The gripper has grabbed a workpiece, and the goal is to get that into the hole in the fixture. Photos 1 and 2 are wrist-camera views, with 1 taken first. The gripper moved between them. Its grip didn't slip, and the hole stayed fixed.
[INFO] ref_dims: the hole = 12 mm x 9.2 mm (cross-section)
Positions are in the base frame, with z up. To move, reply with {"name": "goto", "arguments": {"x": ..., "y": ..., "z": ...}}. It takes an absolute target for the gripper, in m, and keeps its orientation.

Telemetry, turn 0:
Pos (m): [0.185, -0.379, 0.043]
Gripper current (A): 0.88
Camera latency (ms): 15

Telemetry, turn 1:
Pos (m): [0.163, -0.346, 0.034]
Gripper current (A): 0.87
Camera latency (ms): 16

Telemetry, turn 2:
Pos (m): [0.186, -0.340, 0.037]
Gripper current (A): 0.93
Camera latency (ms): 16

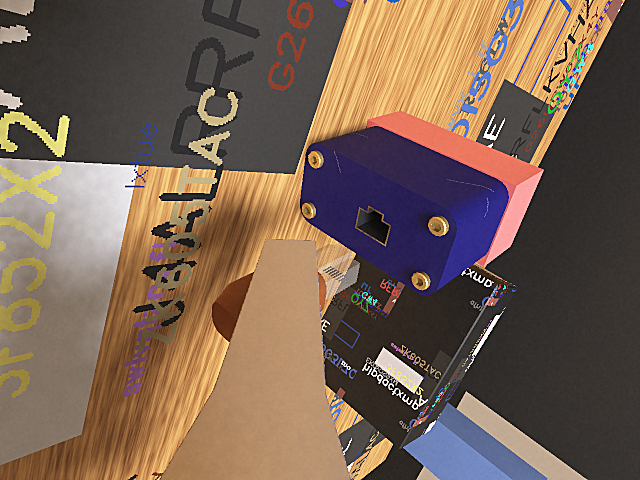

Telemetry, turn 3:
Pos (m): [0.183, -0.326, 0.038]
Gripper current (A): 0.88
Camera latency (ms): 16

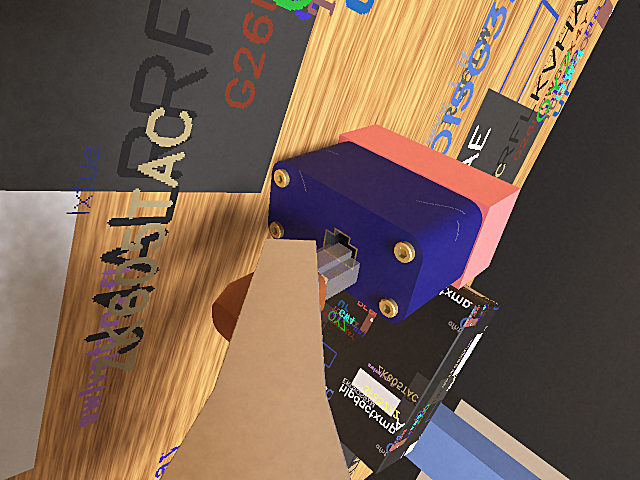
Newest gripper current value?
0.88 A

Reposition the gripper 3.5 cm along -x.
{"name": "goto", "arguments": {"x": 0.148, "y": -0.326, "z": 0.038}}
